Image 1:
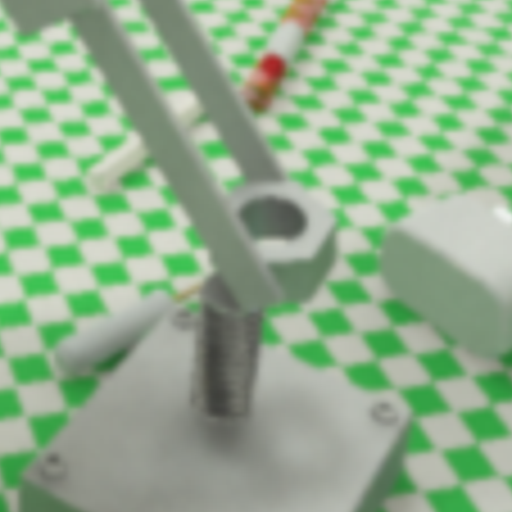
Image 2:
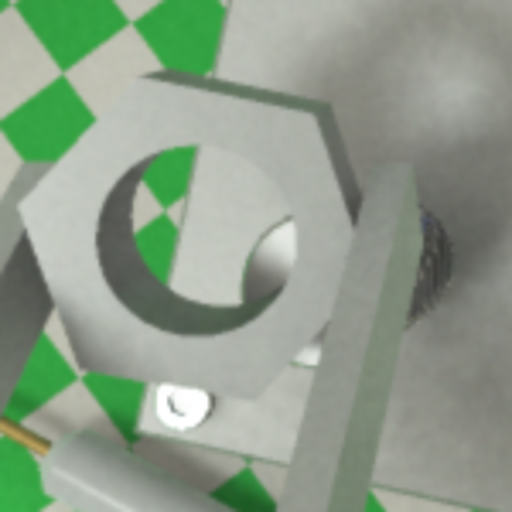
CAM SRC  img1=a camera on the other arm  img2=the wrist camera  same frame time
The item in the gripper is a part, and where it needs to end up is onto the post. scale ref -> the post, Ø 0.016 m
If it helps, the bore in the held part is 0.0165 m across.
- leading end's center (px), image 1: x=272, y=264
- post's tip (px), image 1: x=233, y=289
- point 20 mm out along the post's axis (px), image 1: x=241, y=218
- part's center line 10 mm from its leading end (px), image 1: x=272, y=231
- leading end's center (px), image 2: x=223, y=219
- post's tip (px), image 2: x=319, y=291
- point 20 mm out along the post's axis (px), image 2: x=259, y=315
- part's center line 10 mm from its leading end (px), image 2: x=204, y=235
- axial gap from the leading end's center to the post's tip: 3.9 mm
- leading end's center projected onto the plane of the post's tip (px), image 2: x=236, y=216
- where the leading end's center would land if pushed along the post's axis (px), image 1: x=271, y=277
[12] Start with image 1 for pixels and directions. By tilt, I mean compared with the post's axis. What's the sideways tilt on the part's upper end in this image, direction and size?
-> Left, 6°
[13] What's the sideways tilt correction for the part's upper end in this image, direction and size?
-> Right, 6°
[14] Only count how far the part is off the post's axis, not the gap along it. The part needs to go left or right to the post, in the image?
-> Left
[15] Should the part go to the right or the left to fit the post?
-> It should go to the left.
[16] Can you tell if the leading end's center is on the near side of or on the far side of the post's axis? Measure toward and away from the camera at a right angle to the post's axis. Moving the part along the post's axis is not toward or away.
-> far side
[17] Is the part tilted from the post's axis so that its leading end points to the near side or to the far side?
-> far side
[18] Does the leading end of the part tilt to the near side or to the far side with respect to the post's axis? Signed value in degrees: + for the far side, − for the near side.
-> 7
